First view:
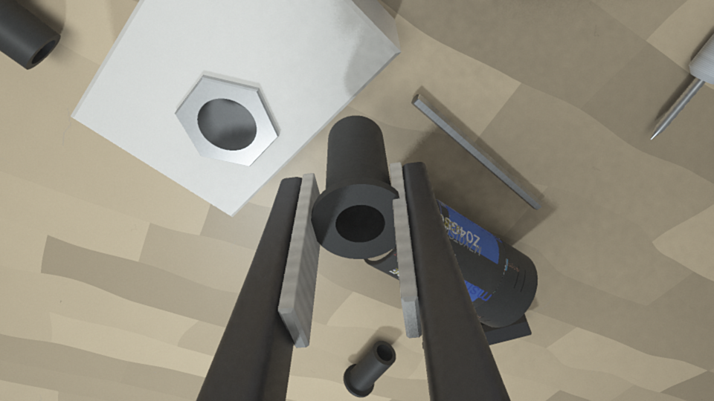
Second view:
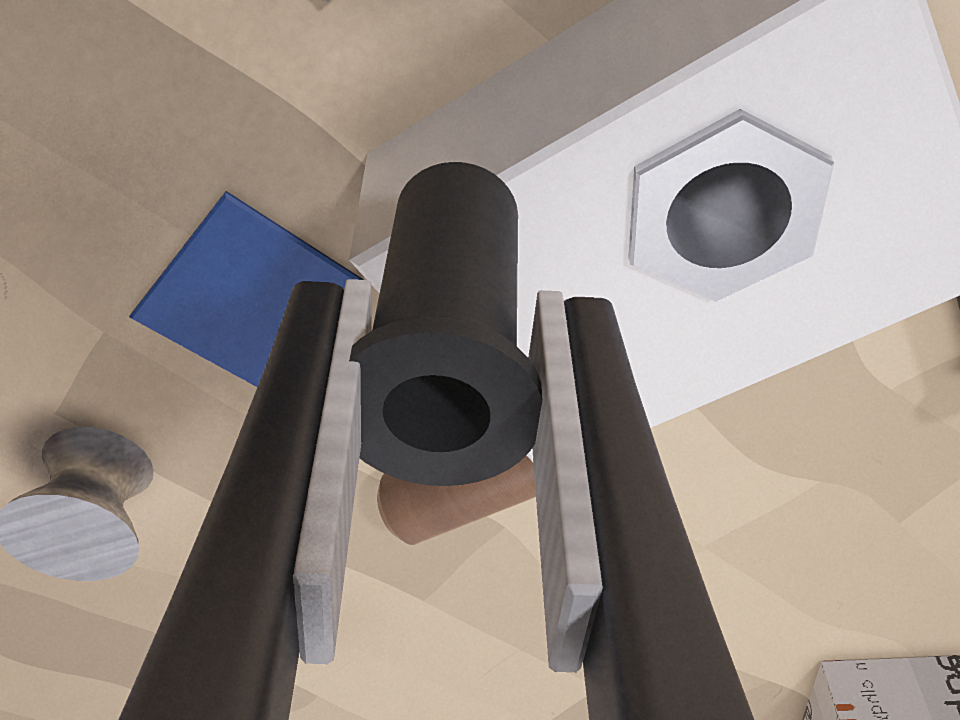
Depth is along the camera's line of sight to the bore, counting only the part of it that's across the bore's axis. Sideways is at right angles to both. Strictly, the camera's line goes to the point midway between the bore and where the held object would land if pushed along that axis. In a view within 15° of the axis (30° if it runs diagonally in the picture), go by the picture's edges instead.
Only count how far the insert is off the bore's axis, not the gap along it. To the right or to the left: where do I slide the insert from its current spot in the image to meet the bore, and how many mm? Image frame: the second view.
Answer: To the right, 30.6 mm
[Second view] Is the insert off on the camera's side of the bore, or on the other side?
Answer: the camera's side
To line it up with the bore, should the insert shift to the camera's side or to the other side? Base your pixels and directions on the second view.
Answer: the other side
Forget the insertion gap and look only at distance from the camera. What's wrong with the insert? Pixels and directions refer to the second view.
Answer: Too close to the camera.
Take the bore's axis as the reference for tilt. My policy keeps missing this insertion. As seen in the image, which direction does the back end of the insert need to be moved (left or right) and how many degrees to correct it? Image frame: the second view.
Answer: Right, 2 degrees
